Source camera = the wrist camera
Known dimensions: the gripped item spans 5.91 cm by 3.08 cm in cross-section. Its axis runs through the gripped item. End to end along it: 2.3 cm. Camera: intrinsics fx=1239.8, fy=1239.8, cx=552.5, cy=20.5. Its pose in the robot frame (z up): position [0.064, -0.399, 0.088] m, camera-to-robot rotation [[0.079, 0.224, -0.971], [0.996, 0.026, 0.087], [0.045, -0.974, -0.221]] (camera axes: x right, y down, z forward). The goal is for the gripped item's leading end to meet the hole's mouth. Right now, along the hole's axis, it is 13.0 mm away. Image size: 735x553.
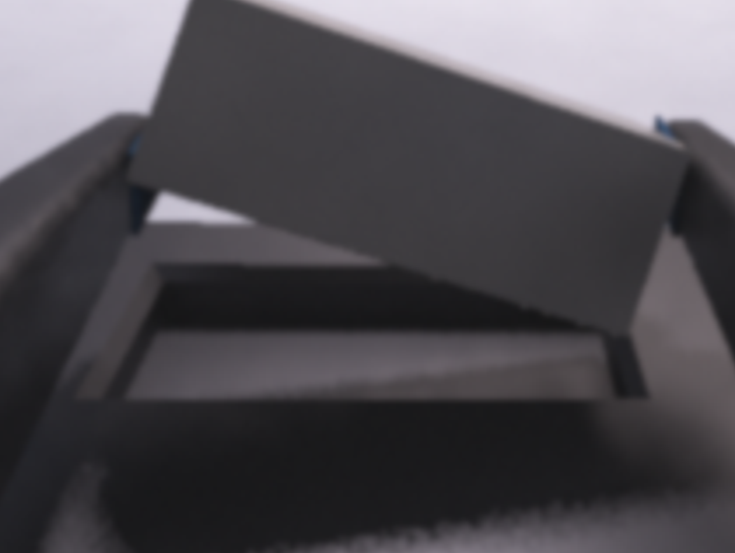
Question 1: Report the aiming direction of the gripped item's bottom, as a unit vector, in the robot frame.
[0.20, -0.30, -0.93]

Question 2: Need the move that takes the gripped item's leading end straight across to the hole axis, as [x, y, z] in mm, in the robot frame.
[-1.8, -0.6, 0.0]

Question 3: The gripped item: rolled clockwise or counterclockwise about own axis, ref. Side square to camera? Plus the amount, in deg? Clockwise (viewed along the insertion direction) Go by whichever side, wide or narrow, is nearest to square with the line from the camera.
4° counterclockwise

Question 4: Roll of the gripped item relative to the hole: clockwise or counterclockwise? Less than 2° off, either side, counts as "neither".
neither

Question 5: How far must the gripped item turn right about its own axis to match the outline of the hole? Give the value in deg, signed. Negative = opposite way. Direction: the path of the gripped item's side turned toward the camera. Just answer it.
-1

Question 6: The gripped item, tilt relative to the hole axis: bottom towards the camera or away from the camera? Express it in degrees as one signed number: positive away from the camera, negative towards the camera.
-11

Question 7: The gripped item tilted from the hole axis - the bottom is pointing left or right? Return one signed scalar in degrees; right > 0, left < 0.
-18

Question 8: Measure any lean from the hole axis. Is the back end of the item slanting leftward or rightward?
It slants rightward.
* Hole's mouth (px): (377, 324)
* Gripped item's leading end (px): (383, 234)
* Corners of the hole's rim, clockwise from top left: (162, 268), (599, 272), (631, 390), (97, 390)
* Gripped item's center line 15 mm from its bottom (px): (422, 120)
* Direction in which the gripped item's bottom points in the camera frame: [-0.33, 0.94, -0.02]
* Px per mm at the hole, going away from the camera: 3.6
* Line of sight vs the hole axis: 63°
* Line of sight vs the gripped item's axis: 79°
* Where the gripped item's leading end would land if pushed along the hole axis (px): (381, 330)
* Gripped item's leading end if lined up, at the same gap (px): (378, 229)
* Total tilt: 21°
